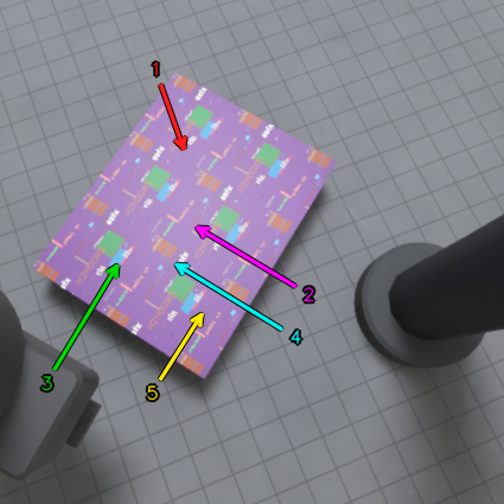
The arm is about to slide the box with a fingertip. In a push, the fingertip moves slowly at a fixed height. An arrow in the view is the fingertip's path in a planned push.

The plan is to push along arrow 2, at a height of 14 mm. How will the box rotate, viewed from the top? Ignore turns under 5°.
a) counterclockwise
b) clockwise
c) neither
c
